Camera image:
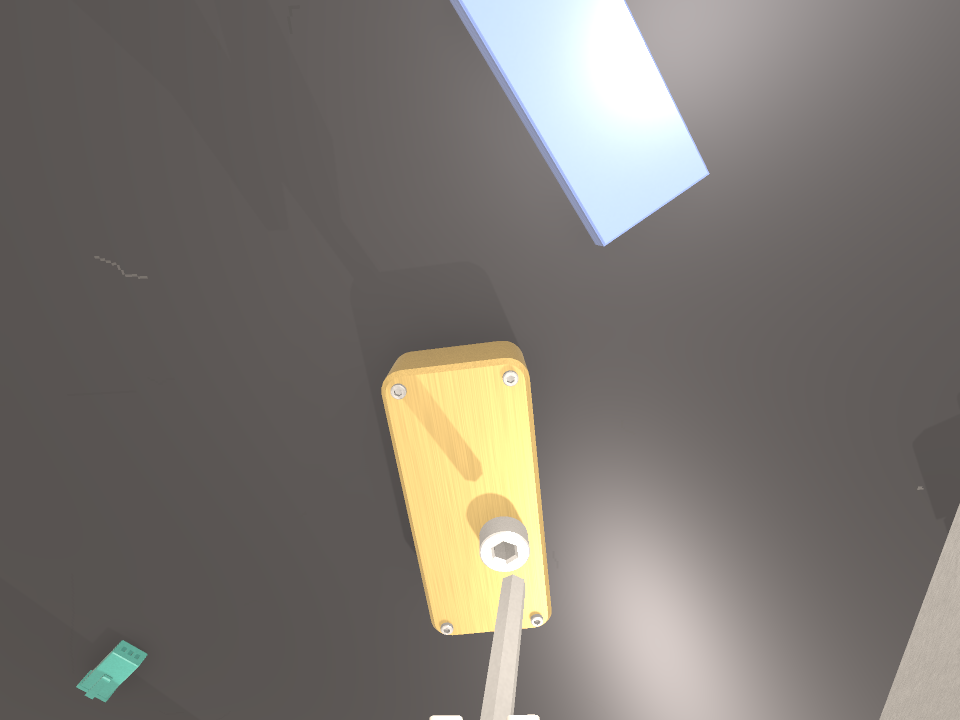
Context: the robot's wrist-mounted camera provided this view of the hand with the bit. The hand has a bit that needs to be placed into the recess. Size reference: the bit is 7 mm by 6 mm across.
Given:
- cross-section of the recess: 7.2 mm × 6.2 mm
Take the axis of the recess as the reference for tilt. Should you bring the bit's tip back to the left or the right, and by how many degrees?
The left, 11°
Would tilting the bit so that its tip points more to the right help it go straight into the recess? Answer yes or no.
no
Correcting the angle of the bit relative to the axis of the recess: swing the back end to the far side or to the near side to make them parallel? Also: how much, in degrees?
near side, 2°
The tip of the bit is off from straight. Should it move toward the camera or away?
away
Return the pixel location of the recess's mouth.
x=504, y=552
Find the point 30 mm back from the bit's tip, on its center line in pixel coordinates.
x=499, y=702
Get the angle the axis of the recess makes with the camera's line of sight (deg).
44°
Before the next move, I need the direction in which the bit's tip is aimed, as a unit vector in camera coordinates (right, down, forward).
[0.18, -0.35, 0.92]
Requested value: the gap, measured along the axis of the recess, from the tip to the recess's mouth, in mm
10.8 mm
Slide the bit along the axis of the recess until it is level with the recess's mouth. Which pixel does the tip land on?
x=511, y=552
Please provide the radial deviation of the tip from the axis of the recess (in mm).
2.0 mm
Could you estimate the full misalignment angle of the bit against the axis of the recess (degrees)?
11°
